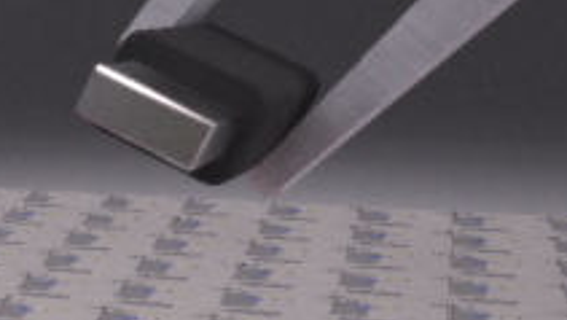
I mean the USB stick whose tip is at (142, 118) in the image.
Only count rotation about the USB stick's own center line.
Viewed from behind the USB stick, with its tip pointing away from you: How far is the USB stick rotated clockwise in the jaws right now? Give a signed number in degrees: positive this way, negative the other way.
+14.1
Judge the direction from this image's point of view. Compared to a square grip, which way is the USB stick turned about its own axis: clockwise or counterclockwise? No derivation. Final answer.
Counterclockwise
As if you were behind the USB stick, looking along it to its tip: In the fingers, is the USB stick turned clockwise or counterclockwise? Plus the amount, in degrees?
Clockwise, 14.1 deg
